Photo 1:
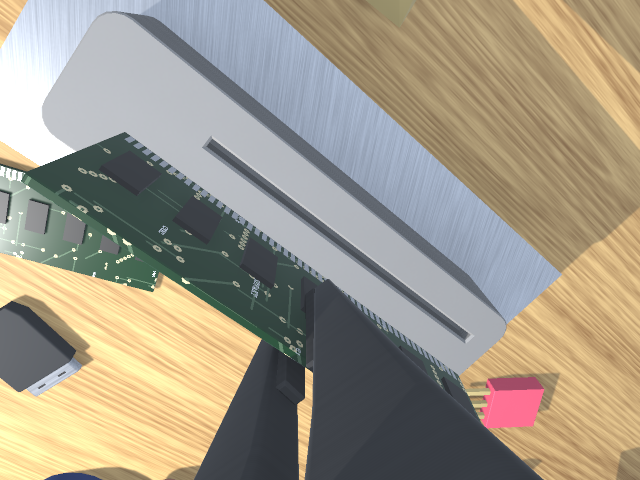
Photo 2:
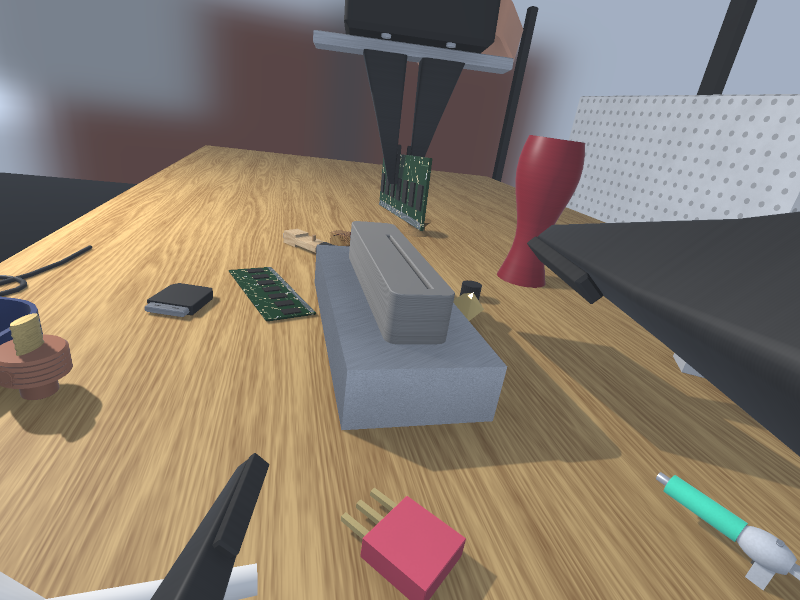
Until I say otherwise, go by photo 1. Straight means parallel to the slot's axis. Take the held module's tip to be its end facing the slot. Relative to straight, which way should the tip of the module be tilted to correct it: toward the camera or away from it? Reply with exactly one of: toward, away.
toward
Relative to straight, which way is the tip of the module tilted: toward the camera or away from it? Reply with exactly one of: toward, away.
away
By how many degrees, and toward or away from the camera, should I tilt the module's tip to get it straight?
3 degrees, toward the camera.
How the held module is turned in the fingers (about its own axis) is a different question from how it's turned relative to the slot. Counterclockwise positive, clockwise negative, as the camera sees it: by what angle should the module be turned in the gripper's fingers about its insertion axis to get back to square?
-10°
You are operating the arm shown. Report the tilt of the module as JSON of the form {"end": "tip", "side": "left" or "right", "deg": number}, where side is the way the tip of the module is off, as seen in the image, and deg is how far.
{"end": "tip", "side": "right", "deg": 3}
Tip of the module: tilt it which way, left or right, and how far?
3° to the left
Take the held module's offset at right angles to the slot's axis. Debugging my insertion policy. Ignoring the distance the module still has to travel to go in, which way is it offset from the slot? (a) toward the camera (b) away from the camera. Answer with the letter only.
a
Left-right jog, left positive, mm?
-12.6 mm
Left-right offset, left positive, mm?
12.6 mm
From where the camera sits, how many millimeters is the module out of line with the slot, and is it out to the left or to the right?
12.6 mm, to the left
